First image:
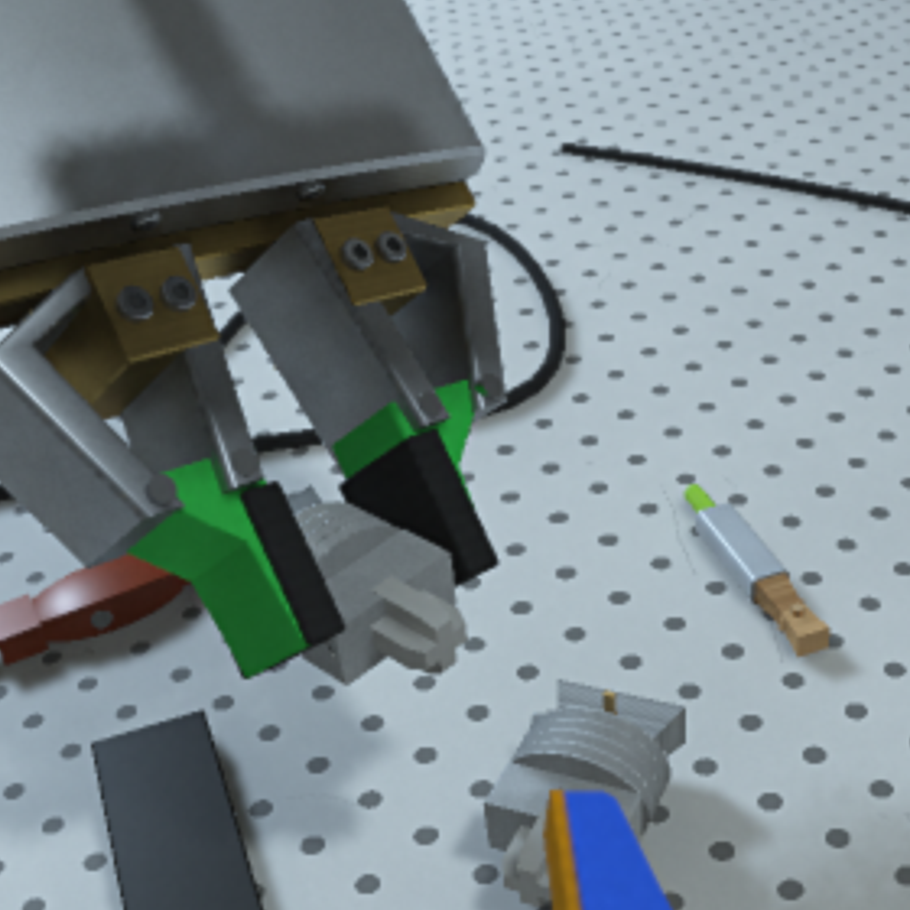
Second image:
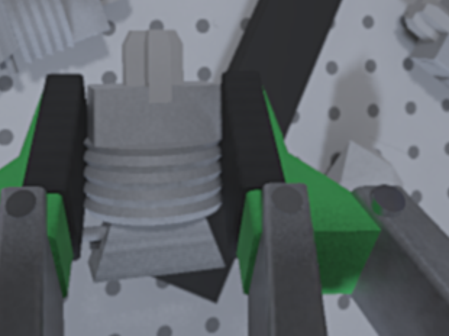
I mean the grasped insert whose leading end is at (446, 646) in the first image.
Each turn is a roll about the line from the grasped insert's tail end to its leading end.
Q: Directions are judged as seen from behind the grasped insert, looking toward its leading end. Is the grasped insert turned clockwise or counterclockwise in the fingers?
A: Clockwise
